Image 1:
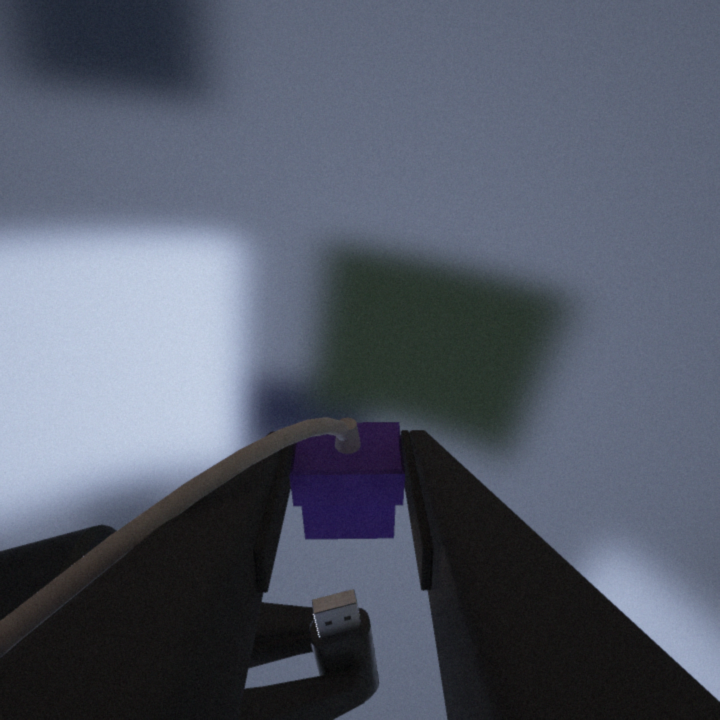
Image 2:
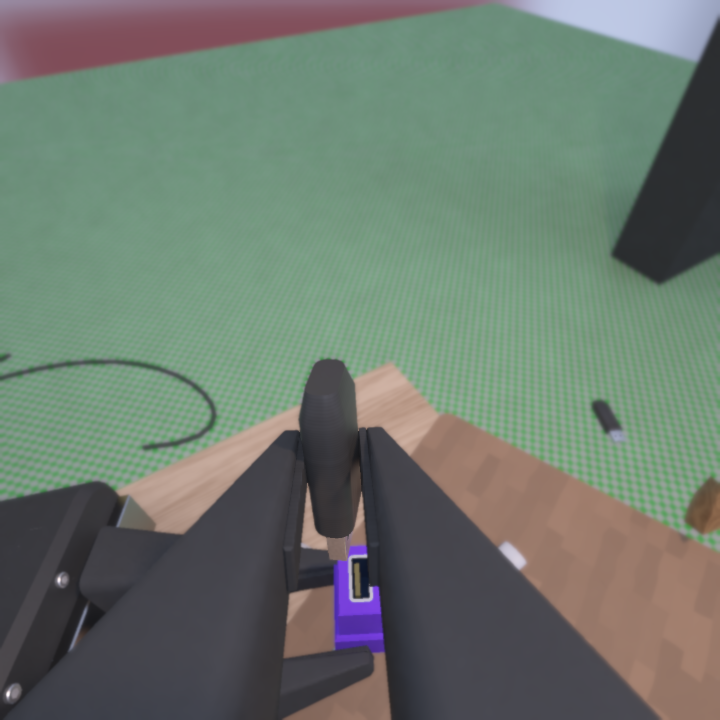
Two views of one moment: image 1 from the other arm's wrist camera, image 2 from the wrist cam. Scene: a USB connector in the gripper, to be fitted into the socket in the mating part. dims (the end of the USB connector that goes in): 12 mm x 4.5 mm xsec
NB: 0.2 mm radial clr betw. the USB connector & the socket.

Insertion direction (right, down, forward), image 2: [0.00, 0.78, 0.63]
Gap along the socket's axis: 28.7 mm
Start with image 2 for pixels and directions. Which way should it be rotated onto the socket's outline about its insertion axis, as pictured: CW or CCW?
CCW
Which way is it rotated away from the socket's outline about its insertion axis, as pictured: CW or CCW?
CW
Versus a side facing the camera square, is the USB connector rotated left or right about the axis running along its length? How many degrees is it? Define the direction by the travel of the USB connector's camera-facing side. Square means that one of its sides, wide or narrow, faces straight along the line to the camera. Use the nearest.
16° left
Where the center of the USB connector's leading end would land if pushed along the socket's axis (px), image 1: (329, 532)
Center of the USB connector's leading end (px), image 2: (342, 539)
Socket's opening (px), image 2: (360, 577)
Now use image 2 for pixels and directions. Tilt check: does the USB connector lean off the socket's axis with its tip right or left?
Right
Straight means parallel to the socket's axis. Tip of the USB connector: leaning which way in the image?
Right
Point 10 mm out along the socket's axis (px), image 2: (360, 559)
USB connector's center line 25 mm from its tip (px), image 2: (335, 468)
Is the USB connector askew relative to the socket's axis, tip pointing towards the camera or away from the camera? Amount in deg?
5° towards
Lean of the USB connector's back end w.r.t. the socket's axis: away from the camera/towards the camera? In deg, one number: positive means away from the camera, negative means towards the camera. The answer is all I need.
5
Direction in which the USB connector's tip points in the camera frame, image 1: [-0.10, -0.85, -0.52]
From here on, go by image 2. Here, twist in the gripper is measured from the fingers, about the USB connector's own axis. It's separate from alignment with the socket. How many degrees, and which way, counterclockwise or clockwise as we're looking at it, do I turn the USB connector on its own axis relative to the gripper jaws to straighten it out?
12 degrees counterclockwise
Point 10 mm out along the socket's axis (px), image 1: (350, 542)
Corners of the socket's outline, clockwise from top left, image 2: (351, 558), (367, 557), (370, 598), (352, 599)
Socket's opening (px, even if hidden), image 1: (349, 516)
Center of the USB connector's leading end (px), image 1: (334, 600)
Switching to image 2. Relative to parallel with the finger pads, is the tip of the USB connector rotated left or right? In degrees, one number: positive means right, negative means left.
2
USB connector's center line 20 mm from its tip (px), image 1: (342, 641)
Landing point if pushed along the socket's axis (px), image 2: (345, 594)
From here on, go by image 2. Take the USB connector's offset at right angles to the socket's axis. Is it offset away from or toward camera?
Toward
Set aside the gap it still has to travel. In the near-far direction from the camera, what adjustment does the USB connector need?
Move it farther from the camera.
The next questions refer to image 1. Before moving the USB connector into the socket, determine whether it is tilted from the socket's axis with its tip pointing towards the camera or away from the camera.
Away
